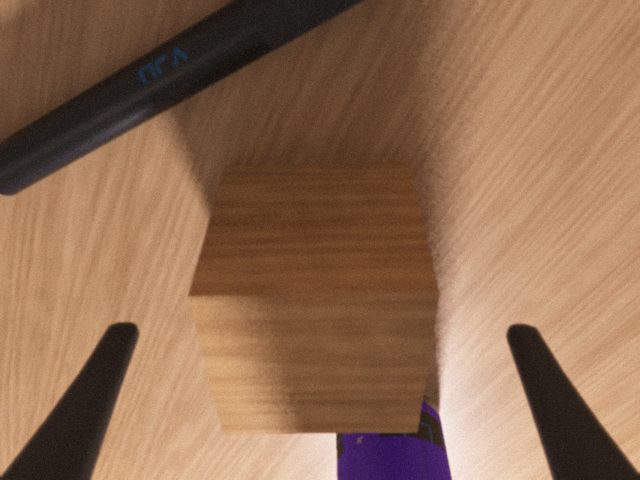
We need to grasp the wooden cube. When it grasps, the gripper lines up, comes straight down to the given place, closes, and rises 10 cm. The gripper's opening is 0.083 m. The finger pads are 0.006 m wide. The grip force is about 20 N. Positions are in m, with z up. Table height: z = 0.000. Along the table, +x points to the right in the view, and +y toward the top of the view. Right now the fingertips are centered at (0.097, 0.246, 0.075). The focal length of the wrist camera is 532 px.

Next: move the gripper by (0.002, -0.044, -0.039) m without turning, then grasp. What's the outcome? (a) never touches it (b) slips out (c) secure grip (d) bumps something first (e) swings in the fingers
c

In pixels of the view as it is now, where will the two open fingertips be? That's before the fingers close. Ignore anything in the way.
(205, 330) and (453, 331)

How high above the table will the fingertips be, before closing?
0.036 m

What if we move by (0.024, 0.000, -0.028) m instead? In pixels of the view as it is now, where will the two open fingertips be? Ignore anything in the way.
(257, 249) and (569, 250)

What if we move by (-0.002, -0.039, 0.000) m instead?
(162, 425) and (469, 426)

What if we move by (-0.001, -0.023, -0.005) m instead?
(158, 373) and (478, 375)

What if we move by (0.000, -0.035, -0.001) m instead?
(167, 414) and (476, 416)
